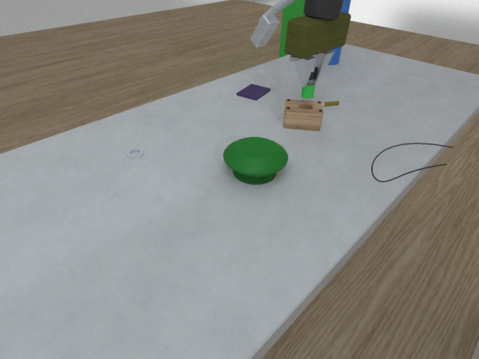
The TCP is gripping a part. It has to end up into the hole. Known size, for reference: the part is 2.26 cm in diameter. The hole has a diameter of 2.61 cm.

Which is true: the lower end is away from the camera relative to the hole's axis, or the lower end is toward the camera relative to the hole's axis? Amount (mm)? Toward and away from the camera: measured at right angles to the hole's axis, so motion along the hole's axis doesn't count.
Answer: Hard to tell from this view: somewhere between 11 mm toward and 8 mm away. I'd look again from closer, or from another side.
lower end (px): (306, 99)
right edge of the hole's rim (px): (312, 107)
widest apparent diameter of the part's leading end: 10 px
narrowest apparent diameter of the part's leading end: 4 px
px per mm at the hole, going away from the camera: 0.2
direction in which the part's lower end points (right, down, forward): [-0.02, 0.80, 0.60]
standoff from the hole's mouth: 14 mm
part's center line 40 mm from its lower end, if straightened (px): (309, 77)
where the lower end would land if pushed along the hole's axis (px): (305, 106)
